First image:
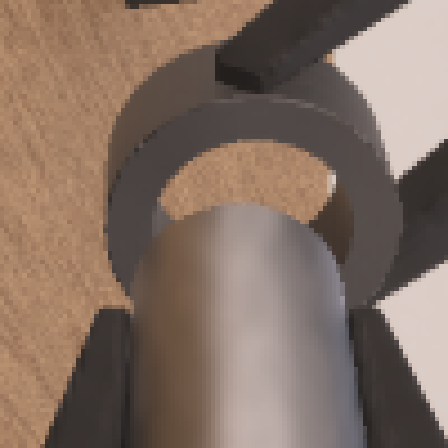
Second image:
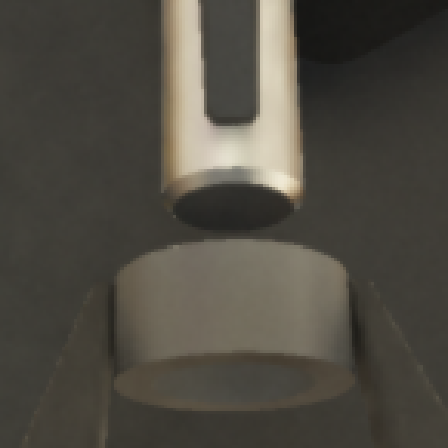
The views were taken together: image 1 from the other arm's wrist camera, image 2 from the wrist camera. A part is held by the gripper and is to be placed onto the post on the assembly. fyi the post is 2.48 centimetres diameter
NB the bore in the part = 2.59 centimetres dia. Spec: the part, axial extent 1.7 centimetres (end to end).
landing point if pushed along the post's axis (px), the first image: [257, 291]
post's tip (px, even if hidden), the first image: [236, 285]
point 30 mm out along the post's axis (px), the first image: [230, 165]
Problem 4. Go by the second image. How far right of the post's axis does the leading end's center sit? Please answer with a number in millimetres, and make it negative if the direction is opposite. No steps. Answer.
-1
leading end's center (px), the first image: [253, 230]
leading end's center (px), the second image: [230, 280]
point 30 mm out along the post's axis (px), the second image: [238, 377]
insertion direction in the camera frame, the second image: [0.00, -0.88, 0.47]
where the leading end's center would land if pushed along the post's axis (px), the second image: [228, 202]
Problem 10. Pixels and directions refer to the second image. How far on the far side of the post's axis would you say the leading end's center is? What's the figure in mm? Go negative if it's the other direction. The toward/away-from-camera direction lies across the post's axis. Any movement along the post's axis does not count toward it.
-3
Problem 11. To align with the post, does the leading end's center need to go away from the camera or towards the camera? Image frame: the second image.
away
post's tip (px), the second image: [233, 208]
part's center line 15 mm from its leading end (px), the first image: [245, 173]
